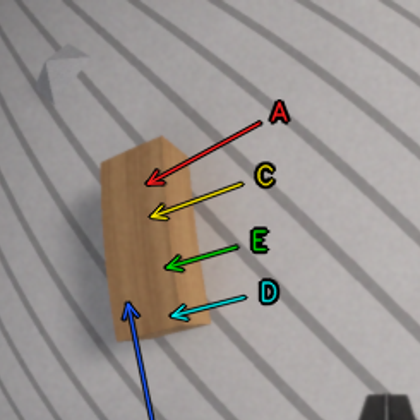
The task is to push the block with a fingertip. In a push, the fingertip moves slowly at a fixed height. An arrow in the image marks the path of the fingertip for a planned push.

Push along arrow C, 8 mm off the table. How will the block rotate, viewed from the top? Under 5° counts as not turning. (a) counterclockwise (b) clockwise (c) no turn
a

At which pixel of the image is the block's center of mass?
[151, 241]

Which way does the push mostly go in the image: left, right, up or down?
left
